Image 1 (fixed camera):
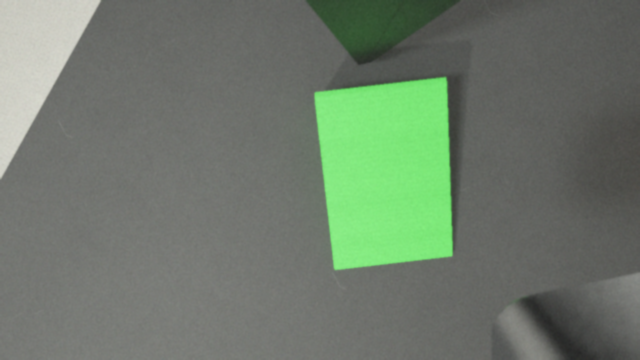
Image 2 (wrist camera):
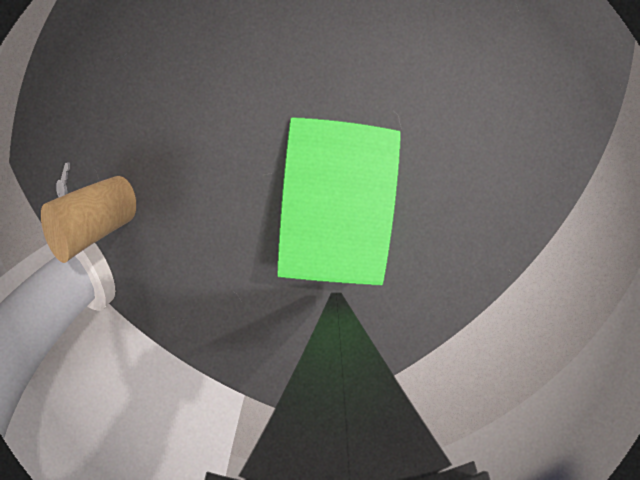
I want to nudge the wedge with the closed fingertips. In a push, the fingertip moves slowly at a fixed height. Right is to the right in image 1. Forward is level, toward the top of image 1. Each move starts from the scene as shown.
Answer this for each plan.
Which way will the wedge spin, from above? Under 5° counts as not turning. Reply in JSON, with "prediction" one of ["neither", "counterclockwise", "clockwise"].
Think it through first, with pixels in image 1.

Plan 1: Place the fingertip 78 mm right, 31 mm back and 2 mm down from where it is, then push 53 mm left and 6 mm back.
Center of mass: (382, 156)
Path: (525, 118) to (413, 130)
Looking along the push, its line passes 10 mm right of the center of mass.
Pushing on the right turns it counterclockwise.
Answer: {"prediction": "counterclockwise"}

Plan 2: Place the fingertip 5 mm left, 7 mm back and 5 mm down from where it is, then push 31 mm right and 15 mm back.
Center of mass: (382, 156)
Path: (349, 68) to (414, 100)
Looking along the push, its line passes 31 mm left of the center of mass.
Pushing on the left turns it clockwise.
Answer: {"prediction": "clockwise"}
